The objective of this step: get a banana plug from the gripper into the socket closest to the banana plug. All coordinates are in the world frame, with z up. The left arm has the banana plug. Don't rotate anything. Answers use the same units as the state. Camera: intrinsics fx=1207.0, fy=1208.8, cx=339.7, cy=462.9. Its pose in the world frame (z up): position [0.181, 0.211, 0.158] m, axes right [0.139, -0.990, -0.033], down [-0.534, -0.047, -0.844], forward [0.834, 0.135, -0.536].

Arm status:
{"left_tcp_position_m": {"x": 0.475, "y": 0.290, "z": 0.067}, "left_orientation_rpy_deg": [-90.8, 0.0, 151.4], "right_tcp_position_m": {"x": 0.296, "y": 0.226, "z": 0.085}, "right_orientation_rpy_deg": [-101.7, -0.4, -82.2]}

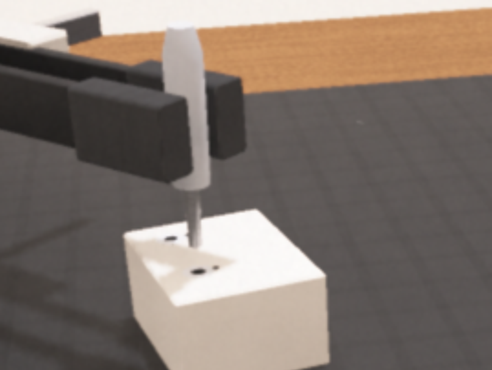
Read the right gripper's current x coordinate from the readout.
0.296
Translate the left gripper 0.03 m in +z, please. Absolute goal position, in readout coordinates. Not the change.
{"x": 0.475, "y": 0.290, "z": 0.097}
